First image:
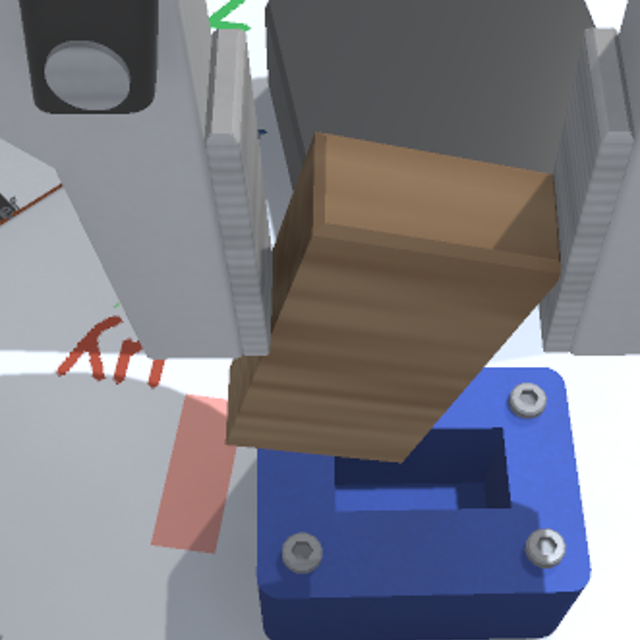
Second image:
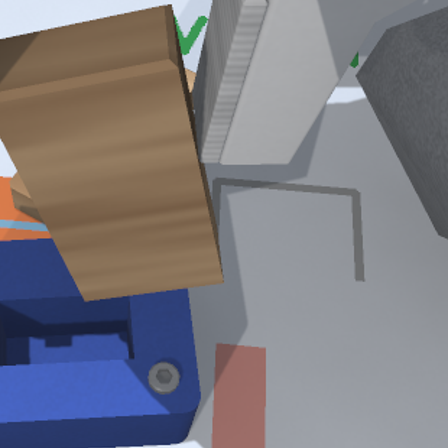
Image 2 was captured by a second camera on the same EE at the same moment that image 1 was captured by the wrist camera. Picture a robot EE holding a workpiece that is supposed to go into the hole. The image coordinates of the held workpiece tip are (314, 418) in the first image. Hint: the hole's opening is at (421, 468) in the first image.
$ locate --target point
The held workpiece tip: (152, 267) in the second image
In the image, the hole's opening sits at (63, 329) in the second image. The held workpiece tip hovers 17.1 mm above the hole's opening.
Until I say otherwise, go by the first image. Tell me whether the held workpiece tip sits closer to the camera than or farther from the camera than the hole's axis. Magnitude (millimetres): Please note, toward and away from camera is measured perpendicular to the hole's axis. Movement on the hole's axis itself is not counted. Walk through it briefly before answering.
The first image: tip at (314, 418), hole at (421, 468)
The second image: tip at (152, 267), hole at (63, 329)
Let g be the gap along the axis, d the offset away from the first image's camera, and s the offset to the right in the first image
s ≈ -13.3 mm
In the first image it looks 2.9 mm out along the axis: 0.44 g + 0.89 d + 0.1 s = 2.9
In the second image it looks 7.2 mm out along the axis: 0.38 g - 0.9 d + 0.2 s = 7.2
Solving: g = 17.1 mm, d = -3.7 mm
Answer: Closer, 3.7 mm

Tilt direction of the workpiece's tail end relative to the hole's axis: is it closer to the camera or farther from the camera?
Closer

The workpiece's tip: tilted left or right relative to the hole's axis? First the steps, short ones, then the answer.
Tip at (314, 418)
30 mm back along its center line: (392, 286)
If it were straight, that would be at (316, 253)
The difference has a component of 79.3 px right
At about 11.59 px/mm, that's 79.3 / 11.59 = 6.8 mm
Its tail end leans asin(6.8 / 30) = 13° that way, so its tip points left
Answer: Left

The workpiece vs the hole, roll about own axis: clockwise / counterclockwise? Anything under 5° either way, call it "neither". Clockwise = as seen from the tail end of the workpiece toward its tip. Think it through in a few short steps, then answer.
Across its tip, its midline runs from (233, 409) to (393, 427)
Matched to the hole, that would run from (232, 411) to (393, 425)
So it's rolled about 2° clockwise
Answer: neither

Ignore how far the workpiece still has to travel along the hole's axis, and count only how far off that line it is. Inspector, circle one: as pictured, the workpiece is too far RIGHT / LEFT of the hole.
Left

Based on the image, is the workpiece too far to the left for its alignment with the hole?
Yes
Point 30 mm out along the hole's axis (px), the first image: (449, 341)
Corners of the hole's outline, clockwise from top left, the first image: (333, 429), (502, 427), (511, 508), (335, 511)
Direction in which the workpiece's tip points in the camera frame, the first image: [-0.27, 0.34, 0.90]
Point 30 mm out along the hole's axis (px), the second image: (52, 241)
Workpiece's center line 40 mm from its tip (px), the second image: (84, 73)
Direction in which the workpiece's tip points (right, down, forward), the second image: [0.26, 0.53, 0.81]
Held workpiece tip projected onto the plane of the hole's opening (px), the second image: (146, 314)
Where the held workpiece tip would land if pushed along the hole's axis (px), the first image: (314, 483)

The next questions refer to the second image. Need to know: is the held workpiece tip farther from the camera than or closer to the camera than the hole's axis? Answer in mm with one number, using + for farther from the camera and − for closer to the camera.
2.6
